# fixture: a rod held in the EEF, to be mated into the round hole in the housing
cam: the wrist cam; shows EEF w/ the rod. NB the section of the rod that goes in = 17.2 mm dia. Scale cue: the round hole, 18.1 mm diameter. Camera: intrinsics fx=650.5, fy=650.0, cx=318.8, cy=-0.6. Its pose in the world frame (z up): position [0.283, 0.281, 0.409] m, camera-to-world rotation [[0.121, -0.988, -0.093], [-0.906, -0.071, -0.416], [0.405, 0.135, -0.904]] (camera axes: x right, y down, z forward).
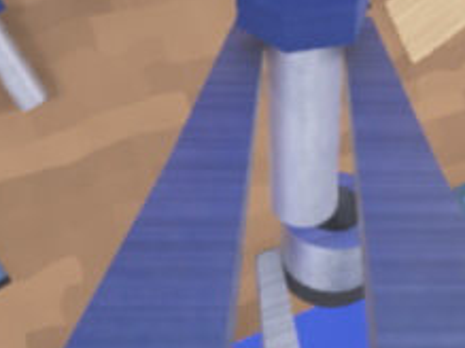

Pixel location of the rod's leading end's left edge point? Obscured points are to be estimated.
(270, 199)

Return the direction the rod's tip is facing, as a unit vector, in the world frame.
[-0.91, -0.25, -0.33]

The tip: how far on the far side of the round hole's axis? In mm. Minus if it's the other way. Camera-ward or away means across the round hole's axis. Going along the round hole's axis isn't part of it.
-14

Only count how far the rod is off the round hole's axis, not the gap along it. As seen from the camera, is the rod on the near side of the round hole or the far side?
near

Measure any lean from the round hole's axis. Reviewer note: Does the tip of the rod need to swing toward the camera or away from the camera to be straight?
The tip needs to swing 2° toward the camera.

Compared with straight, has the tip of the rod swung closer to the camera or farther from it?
farther

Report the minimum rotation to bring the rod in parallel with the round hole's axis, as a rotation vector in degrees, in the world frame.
[1, 1, -2]

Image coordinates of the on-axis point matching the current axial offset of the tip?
(336, 166)

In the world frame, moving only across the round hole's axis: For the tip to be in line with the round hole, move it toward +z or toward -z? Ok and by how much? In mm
8 mm -z

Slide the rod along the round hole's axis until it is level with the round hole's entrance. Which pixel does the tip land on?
(301, 243)

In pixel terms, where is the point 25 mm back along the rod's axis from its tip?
(303, 125)

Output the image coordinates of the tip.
(303, 200)

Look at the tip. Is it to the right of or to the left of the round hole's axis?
left

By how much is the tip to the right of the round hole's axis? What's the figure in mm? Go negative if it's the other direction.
-8

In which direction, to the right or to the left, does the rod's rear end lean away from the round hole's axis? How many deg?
2 degrees left

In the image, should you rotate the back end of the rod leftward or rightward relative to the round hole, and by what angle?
Rightward, 2°

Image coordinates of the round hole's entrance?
(333, 207)

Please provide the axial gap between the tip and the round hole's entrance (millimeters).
15

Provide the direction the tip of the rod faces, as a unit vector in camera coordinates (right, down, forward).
[-0.01, 0.87, 0.49]
